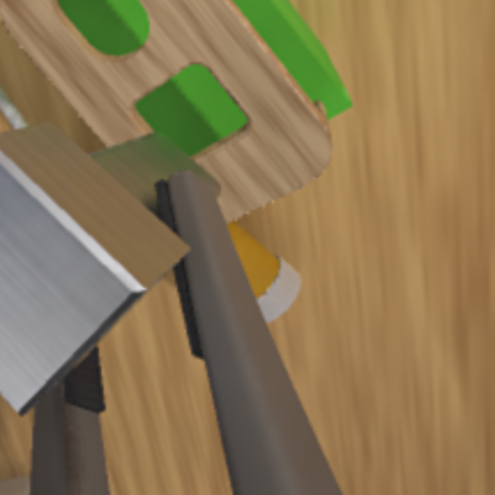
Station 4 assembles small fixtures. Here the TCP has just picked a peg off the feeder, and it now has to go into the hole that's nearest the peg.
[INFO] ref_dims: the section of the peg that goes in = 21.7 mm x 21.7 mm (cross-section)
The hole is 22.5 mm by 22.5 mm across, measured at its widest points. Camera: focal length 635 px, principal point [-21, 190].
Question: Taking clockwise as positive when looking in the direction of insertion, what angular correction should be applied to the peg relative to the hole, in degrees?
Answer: 17.4°
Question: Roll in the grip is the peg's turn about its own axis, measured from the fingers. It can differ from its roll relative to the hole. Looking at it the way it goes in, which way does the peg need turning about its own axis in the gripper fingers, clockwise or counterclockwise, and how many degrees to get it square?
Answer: 17.8° clockwise
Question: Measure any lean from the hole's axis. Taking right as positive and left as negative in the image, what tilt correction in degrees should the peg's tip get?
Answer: -14.7°
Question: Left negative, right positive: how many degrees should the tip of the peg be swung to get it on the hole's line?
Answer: -14.7°
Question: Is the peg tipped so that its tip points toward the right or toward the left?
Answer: Its tip points toward the right.
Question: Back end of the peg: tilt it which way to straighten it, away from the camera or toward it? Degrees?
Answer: Away from the camera, 16.1°
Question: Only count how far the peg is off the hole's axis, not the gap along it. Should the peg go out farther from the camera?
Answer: No
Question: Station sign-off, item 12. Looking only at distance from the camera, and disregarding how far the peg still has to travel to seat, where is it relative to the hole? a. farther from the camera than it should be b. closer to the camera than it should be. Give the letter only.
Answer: a
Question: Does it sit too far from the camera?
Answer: Yes.
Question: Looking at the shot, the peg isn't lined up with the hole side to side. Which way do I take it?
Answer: Right
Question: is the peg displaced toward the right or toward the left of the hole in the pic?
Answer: toward the left
